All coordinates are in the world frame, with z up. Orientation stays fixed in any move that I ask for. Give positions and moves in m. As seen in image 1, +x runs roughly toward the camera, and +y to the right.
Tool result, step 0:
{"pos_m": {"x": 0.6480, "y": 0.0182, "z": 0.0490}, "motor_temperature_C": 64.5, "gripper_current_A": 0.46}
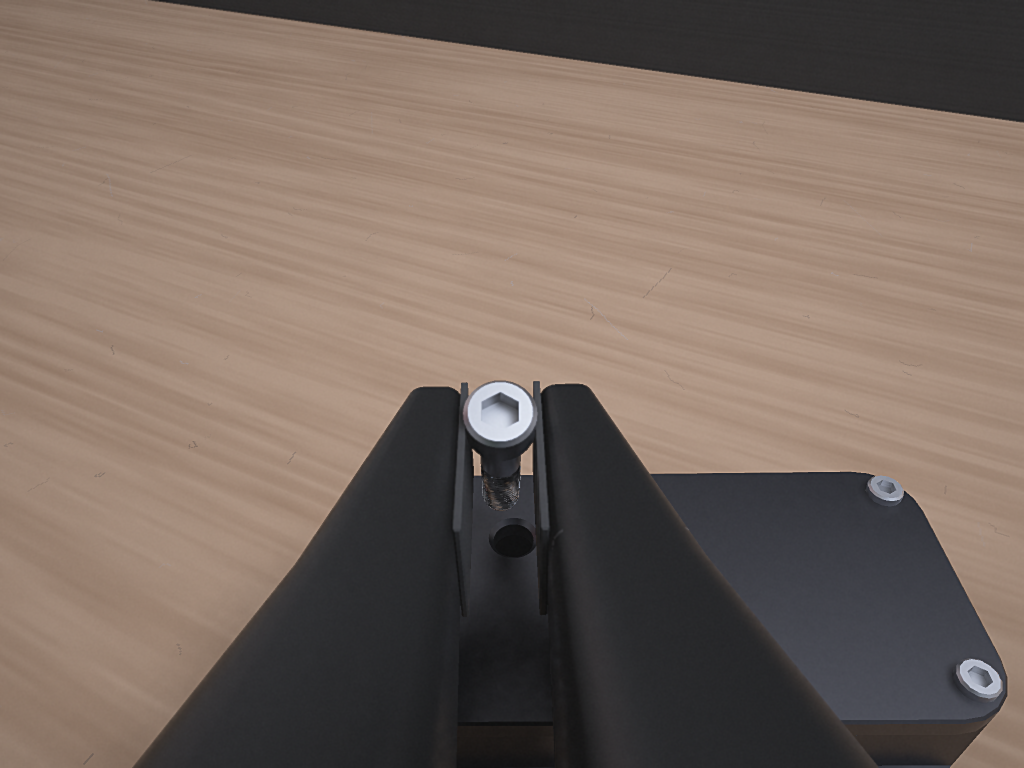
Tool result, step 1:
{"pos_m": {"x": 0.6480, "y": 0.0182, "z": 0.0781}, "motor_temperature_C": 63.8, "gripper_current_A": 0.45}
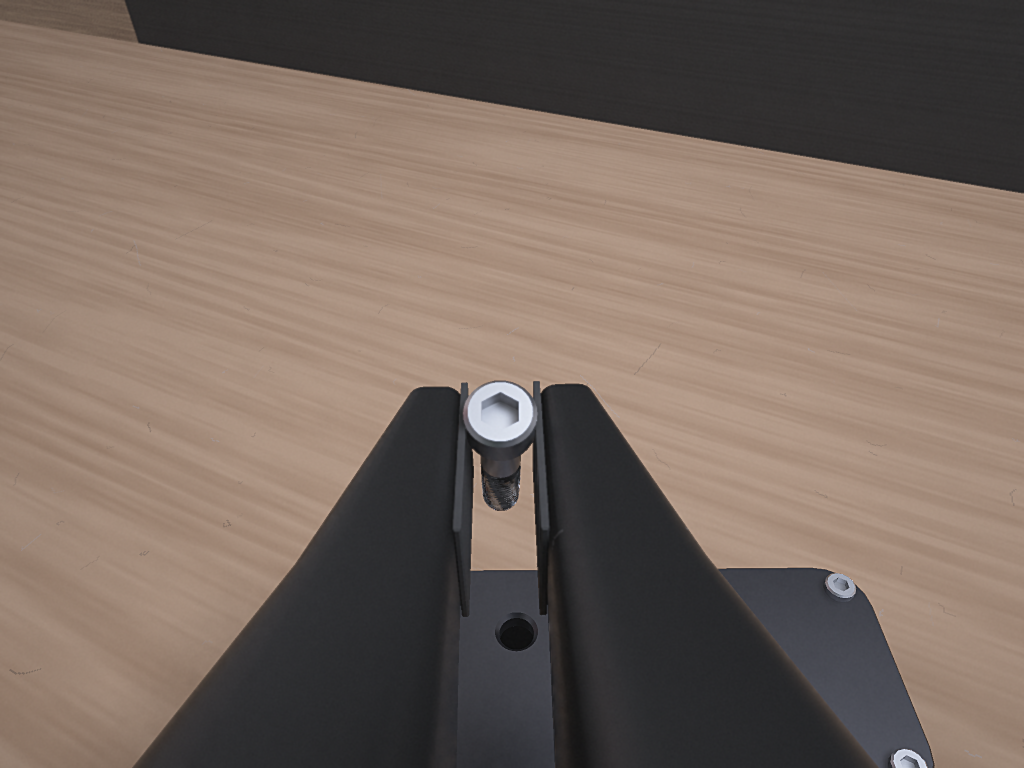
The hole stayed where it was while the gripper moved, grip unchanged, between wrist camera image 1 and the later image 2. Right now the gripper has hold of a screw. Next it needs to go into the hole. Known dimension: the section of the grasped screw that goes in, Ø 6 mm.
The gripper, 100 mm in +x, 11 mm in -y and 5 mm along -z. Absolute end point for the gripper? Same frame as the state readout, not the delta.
{"x": 0.7480, "y": 0.0072, "z": 0.0731}
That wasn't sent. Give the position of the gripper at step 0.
{"x": 0.6480, "y": 0.0182, "z": 0.0490}
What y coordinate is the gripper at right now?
0.0182 m
